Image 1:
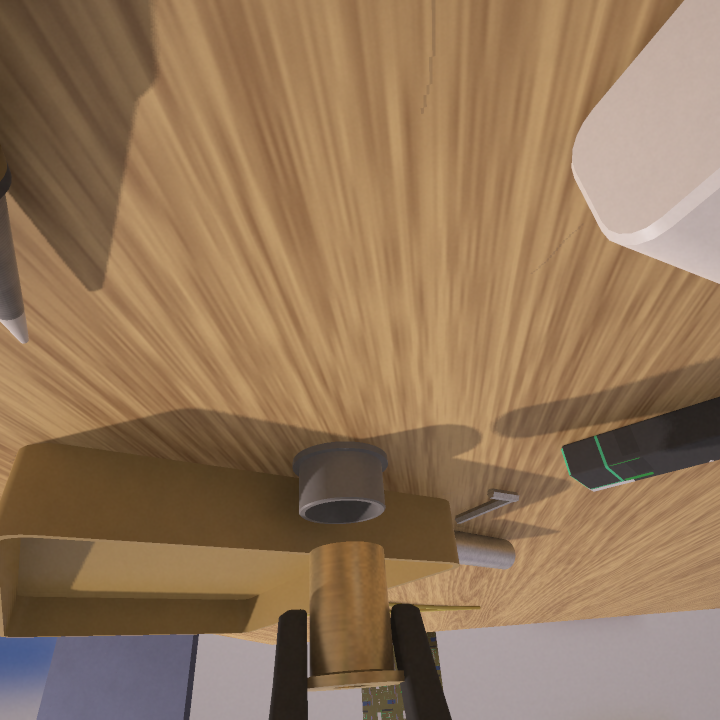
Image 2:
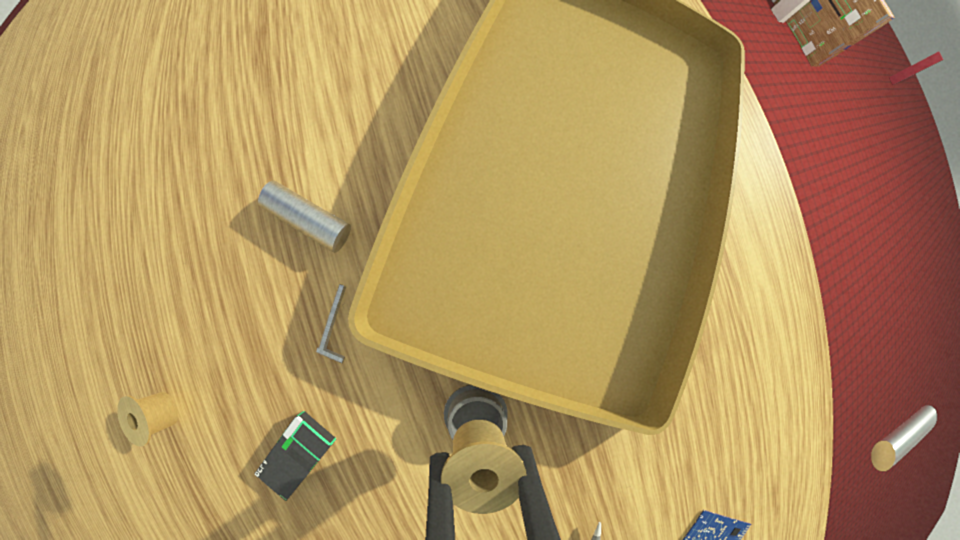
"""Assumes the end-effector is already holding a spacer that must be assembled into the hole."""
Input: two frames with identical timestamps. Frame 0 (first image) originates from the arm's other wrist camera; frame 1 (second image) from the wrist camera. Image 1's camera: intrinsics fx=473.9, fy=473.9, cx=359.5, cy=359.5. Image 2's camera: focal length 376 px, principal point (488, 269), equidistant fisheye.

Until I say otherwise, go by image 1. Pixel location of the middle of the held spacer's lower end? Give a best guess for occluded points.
(346, 552)
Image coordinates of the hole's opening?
(342, 512)
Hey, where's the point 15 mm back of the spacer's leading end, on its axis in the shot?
(349, 614)
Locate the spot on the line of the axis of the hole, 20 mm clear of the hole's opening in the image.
(345, 588)
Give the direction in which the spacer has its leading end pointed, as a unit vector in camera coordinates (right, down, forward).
[-0.07, -0.80, 0.59]
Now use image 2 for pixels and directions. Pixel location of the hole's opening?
(477, 425)
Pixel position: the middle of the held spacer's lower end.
(478, 443)
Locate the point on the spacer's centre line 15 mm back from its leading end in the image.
(481, 460)
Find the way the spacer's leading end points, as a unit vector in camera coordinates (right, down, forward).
[-0.08, 0.03, 1.00]
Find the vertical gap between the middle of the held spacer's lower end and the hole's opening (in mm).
11.7 mm
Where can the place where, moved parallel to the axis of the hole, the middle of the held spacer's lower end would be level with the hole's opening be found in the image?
(477, 432)
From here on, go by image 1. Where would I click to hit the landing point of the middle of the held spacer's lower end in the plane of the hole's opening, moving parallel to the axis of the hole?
(344, 508)
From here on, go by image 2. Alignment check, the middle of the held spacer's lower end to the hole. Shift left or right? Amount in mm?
Right, 0.6 mm
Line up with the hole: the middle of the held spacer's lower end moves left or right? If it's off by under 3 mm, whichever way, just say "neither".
neither
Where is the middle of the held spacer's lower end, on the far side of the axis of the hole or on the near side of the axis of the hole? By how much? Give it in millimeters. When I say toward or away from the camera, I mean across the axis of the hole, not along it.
Far side, 3.3 mm
